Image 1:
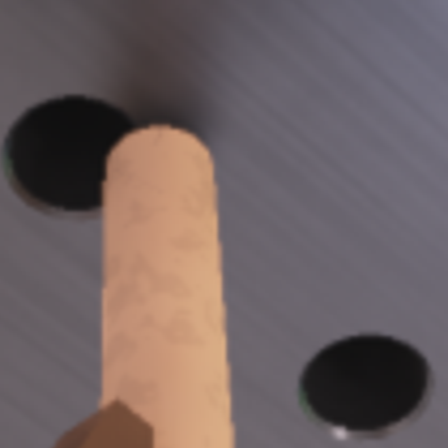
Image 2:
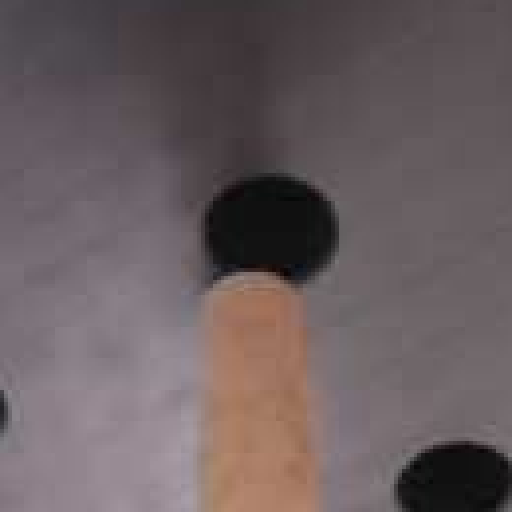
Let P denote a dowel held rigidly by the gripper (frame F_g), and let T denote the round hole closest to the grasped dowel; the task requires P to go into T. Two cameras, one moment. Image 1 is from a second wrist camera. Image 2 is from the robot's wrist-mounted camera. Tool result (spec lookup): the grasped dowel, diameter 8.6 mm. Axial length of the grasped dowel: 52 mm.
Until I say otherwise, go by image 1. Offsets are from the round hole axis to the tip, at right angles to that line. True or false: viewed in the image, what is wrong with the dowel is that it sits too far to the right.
True
